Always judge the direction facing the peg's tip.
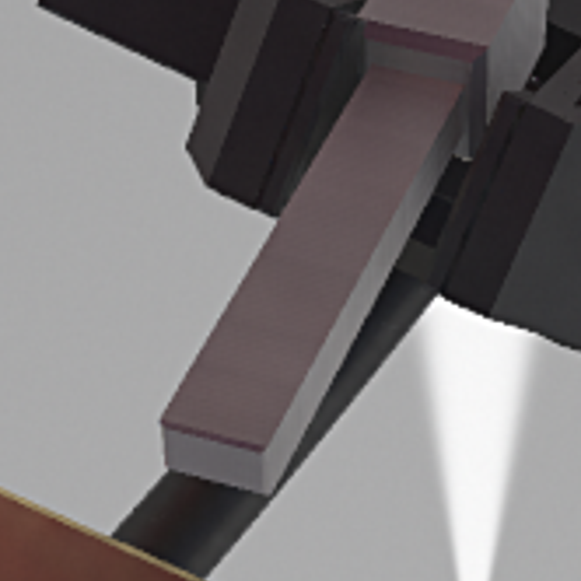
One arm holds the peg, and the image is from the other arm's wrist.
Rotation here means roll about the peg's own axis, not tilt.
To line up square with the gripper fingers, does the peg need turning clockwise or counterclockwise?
clockwise
